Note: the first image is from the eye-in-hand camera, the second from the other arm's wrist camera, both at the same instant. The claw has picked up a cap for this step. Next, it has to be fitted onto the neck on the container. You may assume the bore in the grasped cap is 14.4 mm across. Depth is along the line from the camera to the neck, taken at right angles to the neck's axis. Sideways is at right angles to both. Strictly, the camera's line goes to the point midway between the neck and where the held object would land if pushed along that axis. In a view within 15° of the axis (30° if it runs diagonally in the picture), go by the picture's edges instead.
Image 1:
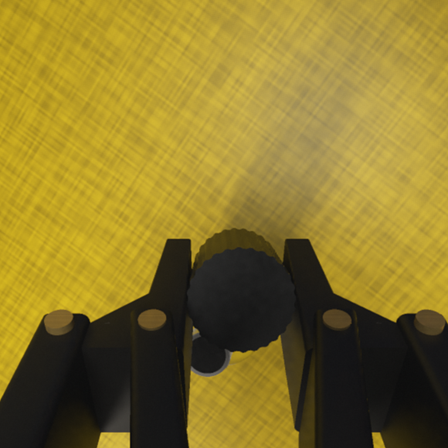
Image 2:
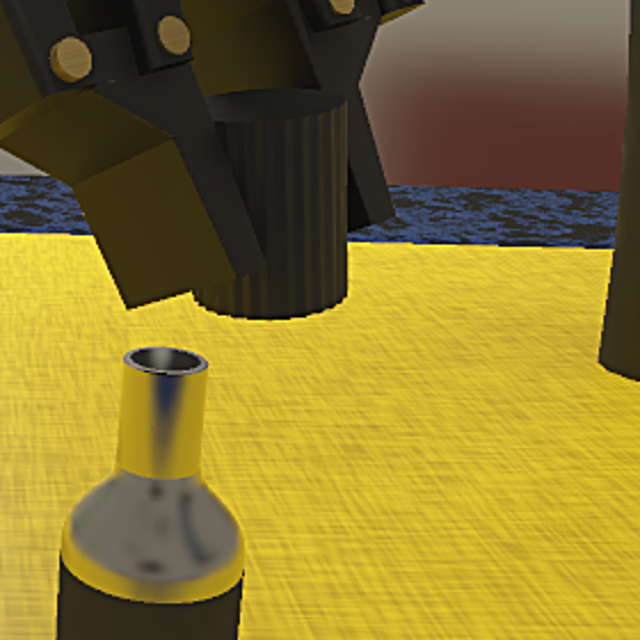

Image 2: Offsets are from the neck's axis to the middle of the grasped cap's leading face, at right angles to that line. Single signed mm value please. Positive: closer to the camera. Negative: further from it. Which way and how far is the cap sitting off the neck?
26.2
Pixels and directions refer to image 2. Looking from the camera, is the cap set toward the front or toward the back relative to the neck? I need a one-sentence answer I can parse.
It is set toward the front.
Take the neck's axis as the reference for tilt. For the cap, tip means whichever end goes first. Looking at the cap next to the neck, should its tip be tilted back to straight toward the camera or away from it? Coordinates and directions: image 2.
Its tip should be tilted back toward the camera.
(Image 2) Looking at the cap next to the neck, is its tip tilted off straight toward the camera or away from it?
Its tip is tilted off away from the camera.
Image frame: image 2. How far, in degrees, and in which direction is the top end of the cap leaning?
7° to the left
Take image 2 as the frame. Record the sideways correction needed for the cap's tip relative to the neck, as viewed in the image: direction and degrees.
Left, 7°
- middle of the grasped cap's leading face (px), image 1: (236, 271)
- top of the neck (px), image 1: (206, 355)
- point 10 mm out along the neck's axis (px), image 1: (199, 368)
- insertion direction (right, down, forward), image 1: [0.14, -0.20, 0.97]
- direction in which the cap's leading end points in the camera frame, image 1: [0.00, -0.23, 0.97]
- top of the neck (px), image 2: (165, 359)
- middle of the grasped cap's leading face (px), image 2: (269, 292)
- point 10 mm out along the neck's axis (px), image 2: (170, 298)
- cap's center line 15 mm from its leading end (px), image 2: (265, 181)
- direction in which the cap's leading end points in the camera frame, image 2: [0.10, 0.94, 0.32]
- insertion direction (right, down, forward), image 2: [-0.03, 0.97, 0.26]
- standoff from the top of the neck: 19.3 mm
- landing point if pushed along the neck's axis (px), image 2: (256, 430)
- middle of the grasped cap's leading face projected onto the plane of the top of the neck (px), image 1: (243, 257)
